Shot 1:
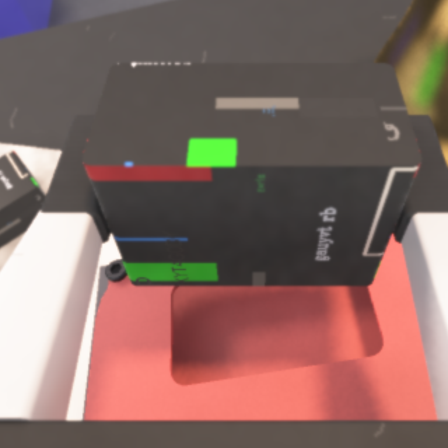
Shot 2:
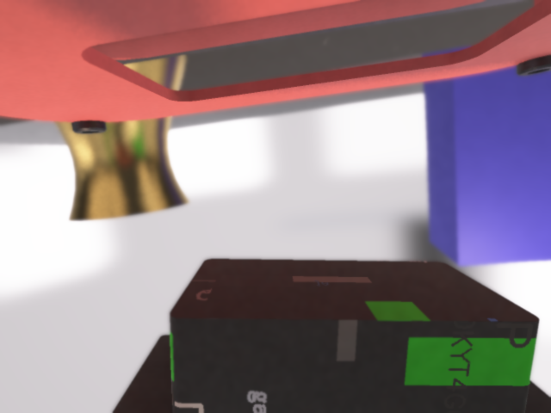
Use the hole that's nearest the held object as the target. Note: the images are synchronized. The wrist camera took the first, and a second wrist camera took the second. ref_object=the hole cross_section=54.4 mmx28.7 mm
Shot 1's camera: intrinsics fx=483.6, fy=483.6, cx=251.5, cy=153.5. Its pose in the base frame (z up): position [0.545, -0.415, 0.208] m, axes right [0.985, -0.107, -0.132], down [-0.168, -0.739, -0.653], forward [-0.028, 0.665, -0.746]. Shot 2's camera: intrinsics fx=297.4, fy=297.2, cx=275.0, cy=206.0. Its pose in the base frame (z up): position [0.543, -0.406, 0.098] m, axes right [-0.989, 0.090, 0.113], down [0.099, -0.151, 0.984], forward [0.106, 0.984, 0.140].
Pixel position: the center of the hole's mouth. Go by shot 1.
x=270, y=315
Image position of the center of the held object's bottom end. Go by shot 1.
x=251, y=235
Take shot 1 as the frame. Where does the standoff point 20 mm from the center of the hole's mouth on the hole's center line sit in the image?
x=262, y=280
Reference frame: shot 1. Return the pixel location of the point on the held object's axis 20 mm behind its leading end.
x=251, y=177
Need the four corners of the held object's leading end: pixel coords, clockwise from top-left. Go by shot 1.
x=146, y=192, x=357, y=192, x=375, y=286, x=128, y=286
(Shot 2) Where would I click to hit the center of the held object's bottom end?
x=338, y=282
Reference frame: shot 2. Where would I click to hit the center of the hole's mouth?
x=319, y=58
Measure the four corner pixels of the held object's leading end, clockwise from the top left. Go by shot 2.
x=205, y=257, x=443, y=261, x=547, y=321, x=165, y=318
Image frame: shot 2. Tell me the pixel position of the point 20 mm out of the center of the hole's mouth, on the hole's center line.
x=332, y=198
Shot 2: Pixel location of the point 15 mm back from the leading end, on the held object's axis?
x=333, y=363
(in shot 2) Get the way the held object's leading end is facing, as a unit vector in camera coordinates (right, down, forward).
[0.02, -0.99, -0.15]
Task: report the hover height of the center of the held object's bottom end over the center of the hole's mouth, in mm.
34.7
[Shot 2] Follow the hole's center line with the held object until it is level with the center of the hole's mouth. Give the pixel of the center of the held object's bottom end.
x=318, y=65
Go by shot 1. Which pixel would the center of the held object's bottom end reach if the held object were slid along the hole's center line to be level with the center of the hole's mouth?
x=268, y=303
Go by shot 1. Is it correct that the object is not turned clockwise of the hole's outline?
No
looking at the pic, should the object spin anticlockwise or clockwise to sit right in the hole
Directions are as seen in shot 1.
anticlockwise
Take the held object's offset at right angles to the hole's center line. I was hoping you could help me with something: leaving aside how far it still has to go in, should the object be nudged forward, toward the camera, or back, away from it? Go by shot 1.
forward
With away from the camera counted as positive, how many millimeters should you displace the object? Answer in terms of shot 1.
-3.3 mm
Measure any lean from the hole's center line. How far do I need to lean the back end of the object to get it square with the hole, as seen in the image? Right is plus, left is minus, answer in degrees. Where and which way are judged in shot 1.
-8°
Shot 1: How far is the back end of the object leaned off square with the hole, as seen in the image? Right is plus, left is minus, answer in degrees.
8°
